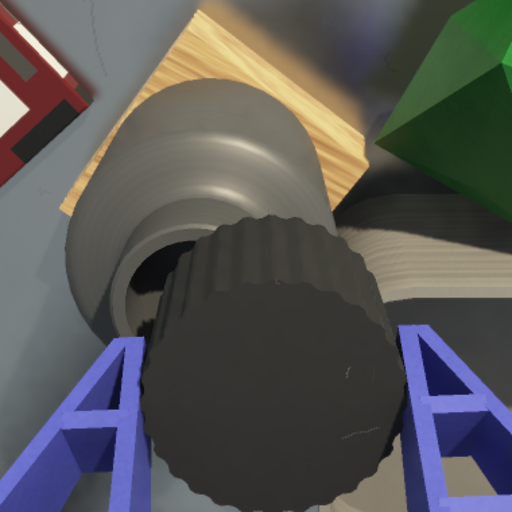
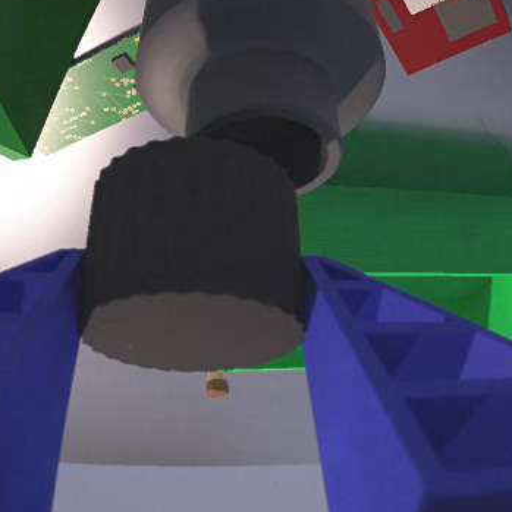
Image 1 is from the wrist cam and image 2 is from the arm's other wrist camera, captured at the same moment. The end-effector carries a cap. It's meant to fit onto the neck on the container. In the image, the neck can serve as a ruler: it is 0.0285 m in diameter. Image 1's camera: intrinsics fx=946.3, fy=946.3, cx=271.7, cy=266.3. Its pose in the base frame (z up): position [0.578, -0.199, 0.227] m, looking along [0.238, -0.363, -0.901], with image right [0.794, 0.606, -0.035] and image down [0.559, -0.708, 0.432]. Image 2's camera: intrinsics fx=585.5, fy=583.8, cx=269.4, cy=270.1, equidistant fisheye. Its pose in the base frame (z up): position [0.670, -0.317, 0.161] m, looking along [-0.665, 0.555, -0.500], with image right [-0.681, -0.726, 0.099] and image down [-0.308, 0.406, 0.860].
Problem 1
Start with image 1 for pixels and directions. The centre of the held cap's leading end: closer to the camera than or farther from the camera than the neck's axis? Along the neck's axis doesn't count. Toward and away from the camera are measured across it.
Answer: closer

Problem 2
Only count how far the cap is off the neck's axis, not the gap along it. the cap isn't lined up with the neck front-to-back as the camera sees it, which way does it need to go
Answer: back, away from the camera

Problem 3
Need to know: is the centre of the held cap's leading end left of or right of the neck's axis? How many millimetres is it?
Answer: 11.7 mm right

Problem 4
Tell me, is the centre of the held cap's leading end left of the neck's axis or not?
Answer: no
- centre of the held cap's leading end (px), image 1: [270, 321]
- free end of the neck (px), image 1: [197, 307]
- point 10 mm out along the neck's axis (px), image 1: [193, 334]
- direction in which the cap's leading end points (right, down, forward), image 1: [-0.02, -0.37, 0.93]
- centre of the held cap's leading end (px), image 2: [194, 200]
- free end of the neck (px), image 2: [263, 159]
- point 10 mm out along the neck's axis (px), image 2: [265, 206]
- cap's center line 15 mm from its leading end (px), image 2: [192, 280]
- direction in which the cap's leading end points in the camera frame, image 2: [-0.03, -0.89, 0.45]
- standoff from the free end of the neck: 8.7 mm
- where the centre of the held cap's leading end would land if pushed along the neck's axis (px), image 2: [196, 160]
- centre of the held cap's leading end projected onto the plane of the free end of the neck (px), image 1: [269, 298]
